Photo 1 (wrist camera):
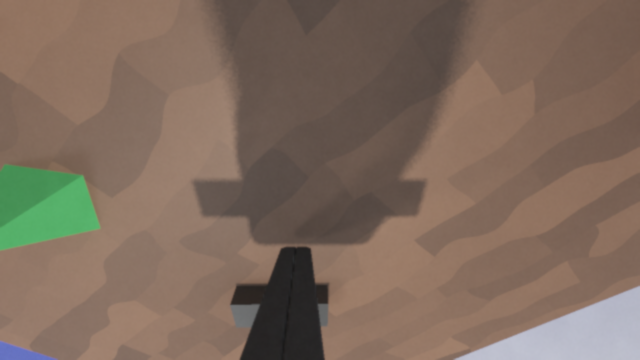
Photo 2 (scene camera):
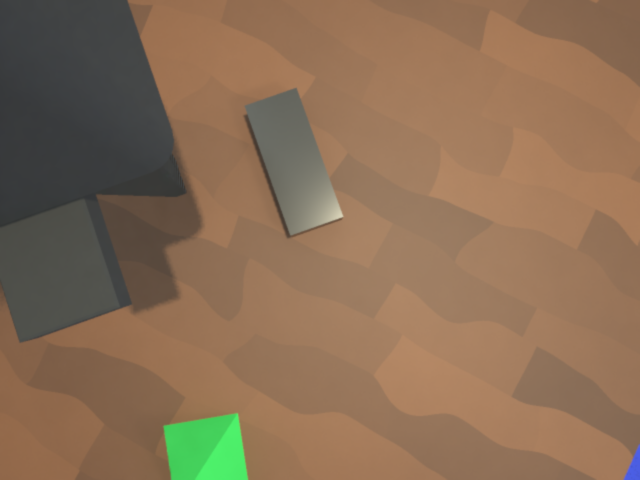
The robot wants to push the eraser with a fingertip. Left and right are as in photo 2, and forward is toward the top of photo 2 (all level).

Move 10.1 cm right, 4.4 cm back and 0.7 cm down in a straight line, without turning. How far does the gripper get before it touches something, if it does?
About 4.6 cm
